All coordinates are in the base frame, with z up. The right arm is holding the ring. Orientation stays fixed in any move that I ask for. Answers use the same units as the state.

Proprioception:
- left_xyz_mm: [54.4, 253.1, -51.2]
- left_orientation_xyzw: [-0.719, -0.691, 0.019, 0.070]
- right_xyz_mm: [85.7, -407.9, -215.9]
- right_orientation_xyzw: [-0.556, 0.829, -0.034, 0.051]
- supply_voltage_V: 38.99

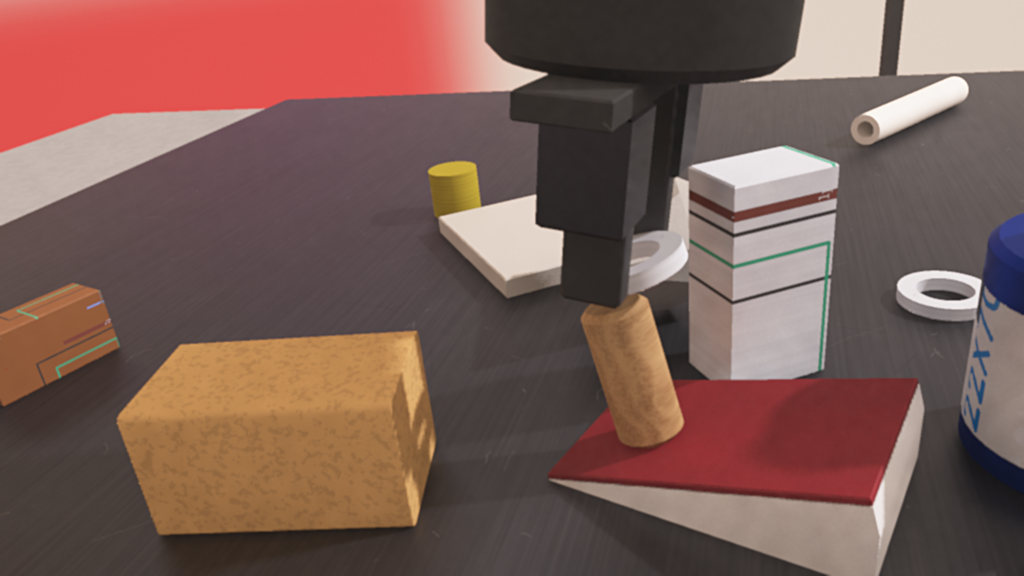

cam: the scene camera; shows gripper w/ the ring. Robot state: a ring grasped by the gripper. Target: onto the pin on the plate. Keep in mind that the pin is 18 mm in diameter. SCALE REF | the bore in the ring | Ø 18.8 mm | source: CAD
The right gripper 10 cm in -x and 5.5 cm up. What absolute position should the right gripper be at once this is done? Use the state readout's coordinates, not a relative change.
[-14.3, -407.9, -160.9]
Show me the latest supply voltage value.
38.99 V
